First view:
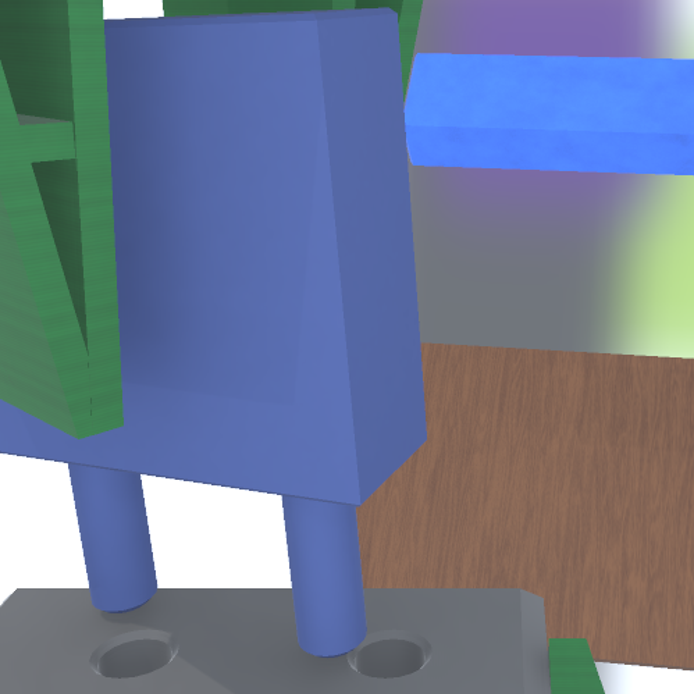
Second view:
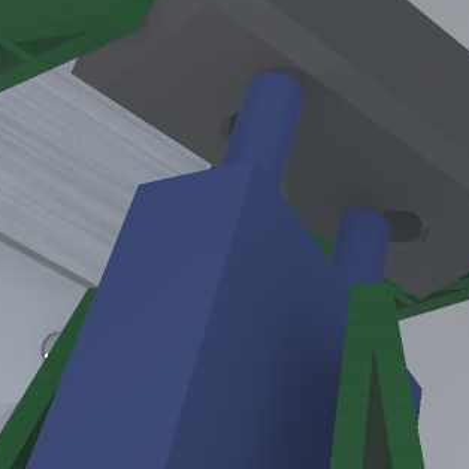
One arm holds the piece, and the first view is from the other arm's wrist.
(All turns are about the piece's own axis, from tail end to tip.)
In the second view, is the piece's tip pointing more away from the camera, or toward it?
Away
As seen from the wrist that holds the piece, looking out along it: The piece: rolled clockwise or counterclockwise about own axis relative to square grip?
Counterclockwise
